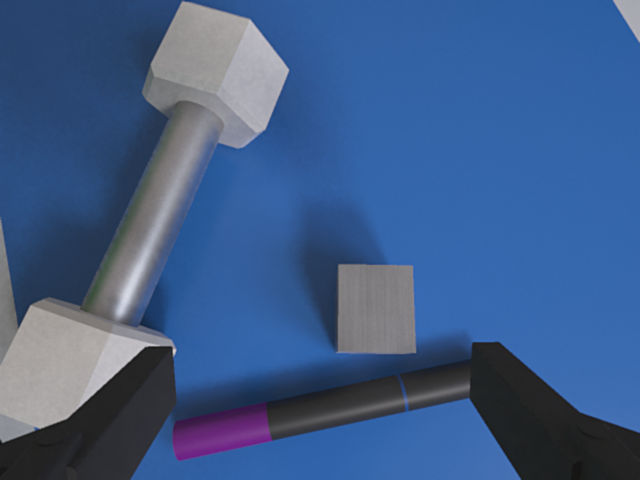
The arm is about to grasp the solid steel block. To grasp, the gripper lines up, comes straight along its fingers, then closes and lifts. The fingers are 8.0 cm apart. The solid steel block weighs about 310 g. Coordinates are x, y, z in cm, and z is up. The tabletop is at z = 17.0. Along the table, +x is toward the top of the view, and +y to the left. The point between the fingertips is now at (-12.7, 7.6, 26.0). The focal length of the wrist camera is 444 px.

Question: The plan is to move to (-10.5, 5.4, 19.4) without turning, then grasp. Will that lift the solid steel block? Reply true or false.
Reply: true

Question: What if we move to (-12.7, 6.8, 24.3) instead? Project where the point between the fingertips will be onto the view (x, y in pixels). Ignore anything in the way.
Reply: (347, 371)

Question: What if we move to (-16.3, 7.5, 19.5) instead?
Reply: (325, 465)

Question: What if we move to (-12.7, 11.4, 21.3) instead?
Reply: (221, 369)

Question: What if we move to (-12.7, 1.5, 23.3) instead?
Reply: (506, 371)

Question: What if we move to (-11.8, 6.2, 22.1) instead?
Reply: (360, 344)

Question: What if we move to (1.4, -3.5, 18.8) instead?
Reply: (539, 80)
